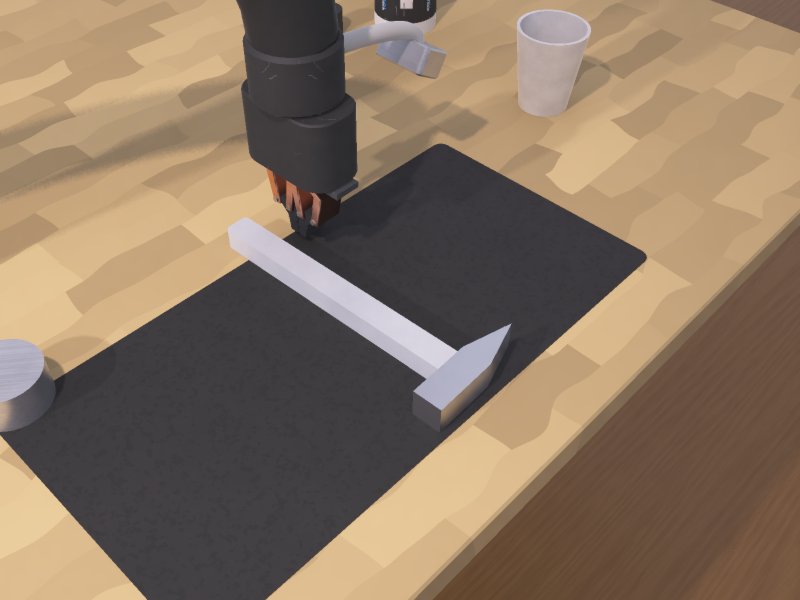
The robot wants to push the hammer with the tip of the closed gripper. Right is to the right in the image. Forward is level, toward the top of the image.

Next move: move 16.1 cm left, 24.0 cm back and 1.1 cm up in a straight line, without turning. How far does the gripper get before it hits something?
About 2.1 cm
